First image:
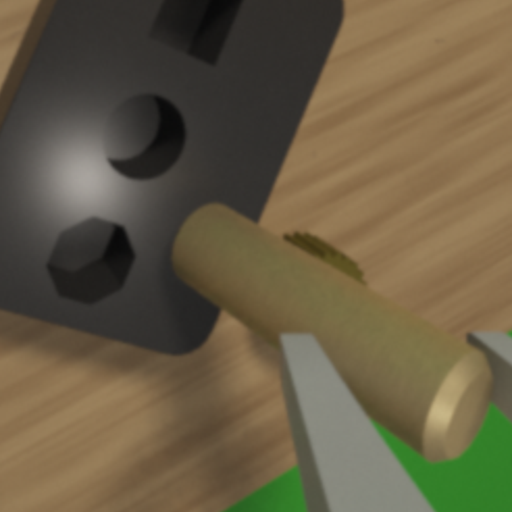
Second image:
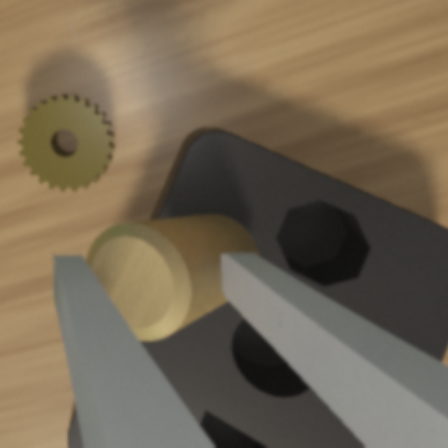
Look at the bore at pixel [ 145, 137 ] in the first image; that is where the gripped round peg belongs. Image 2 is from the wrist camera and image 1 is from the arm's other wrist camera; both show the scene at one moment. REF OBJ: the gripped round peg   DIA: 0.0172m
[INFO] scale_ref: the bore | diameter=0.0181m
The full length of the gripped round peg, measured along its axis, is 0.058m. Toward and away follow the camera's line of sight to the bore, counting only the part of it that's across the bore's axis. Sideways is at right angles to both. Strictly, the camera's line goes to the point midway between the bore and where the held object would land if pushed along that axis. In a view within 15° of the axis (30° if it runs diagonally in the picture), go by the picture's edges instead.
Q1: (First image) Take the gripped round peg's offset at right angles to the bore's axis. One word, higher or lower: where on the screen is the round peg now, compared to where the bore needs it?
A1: lower
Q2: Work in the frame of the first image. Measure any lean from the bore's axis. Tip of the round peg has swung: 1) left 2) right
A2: 1
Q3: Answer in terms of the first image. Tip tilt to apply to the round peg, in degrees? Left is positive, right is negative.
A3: -18.9°
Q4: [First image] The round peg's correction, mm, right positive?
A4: -10.4 mm
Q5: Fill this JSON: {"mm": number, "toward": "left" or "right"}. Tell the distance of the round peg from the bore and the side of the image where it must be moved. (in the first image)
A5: {"mm": 10.4, "toward": "left"}
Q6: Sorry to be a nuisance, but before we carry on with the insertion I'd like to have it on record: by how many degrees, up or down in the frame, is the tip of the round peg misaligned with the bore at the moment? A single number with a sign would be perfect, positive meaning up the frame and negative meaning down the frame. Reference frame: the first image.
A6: +7.6°
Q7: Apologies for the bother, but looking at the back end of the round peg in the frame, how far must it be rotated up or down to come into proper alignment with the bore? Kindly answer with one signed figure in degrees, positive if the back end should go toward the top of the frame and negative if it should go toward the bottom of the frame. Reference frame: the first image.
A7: +7.6°
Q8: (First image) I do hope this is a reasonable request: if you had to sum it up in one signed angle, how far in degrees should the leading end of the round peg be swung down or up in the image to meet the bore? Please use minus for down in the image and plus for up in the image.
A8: -7.6°
